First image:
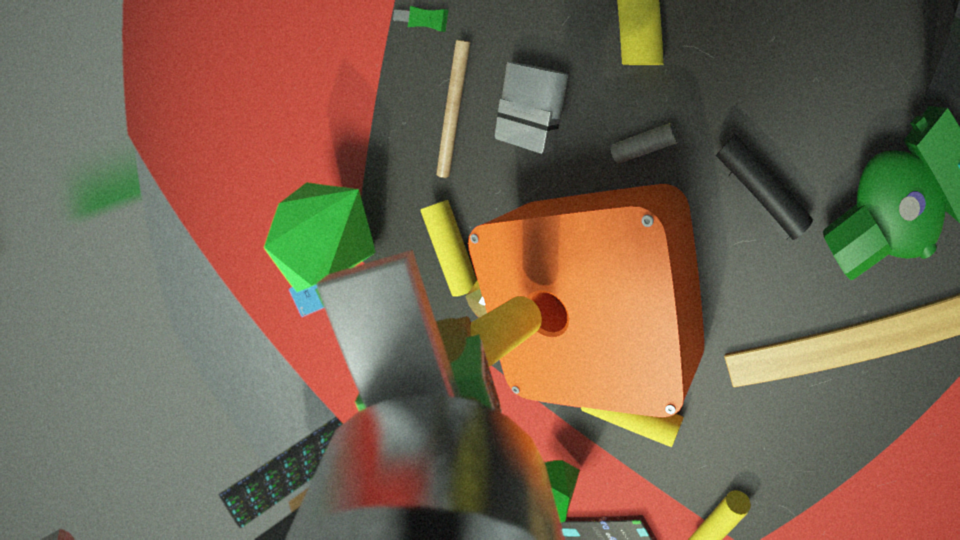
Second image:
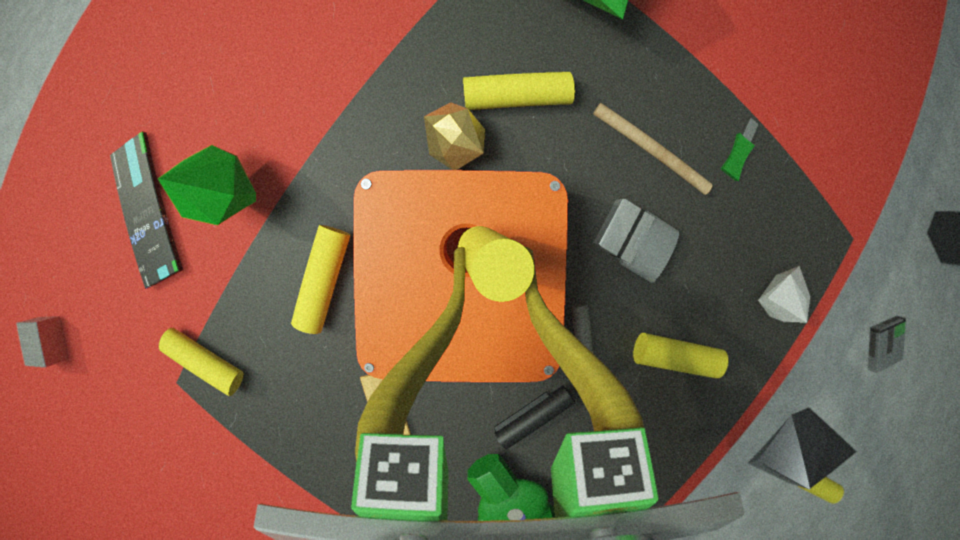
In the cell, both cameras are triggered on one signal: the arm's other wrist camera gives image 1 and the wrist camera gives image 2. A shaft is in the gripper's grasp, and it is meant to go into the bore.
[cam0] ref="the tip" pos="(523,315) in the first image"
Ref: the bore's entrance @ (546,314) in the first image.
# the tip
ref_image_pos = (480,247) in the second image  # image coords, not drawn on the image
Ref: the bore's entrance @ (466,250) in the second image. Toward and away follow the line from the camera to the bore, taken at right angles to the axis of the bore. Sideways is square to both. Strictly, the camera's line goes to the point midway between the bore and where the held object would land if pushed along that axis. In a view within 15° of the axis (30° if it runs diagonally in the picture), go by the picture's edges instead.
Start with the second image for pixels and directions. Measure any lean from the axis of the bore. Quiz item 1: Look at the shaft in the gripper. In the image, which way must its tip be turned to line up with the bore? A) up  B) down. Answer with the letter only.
B

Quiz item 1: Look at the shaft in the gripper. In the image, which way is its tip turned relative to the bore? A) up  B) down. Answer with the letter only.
A

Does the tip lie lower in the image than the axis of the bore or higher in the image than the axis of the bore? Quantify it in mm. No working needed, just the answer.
2 mm higher

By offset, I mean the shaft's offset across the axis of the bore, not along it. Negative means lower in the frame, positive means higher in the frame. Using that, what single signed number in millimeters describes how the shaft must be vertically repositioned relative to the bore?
-2 mm

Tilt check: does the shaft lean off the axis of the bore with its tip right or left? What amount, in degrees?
5.5° left

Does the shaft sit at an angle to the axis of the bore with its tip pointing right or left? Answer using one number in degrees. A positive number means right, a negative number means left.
-5.5

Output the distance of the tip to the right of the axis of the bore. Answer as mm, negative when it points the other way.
6
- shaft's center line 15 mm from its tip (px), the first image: (503,329)
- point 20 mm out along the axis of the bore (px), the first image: (521,335)
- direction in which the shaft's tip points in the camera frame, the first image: [0.58, -0.26, 0.77]
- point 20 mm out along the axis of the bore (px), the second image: (465,253)
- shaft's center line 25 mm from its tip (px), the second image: (488,256)
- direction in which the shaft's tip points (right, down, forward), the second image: [-0.11, -0.16, 0.98]
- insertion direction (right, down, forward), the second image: [-0.02, -0.11, 0.99]
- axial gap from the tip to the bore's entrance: 13 mm
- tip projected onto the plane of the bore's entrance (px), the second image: (479,246)
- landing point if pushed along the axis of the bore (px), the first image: (539,302)

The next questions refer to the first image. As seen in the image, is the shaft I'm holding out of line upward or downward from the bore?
upward

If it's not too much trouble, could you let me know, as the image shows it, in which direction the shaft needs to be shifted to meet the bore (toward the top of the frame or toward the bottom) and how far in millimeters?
Toward the bottom of the frame, 6 mm
